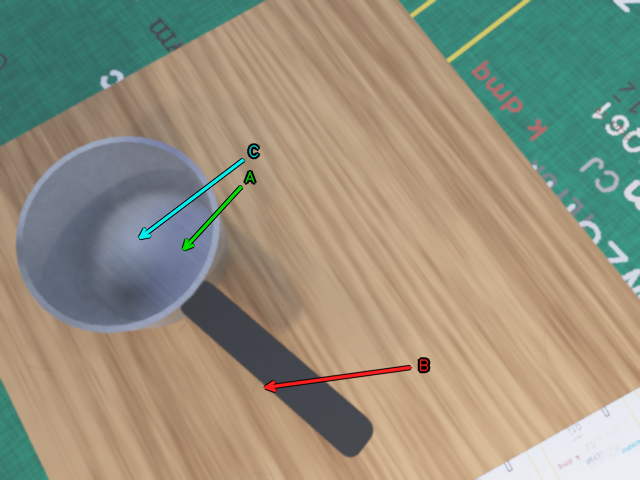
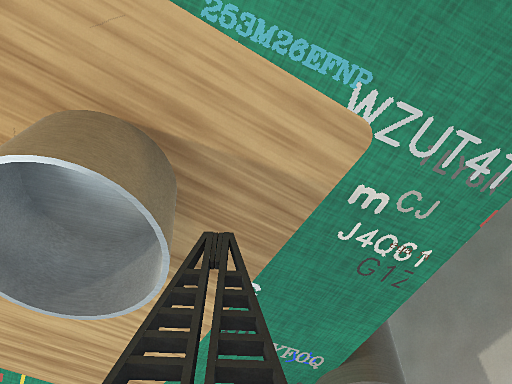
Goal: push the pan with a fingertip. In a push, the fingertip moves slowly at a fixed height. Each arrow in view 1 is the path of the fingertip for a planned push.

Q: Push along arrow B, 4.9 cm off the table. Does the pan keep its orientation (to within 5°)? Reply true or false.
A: false
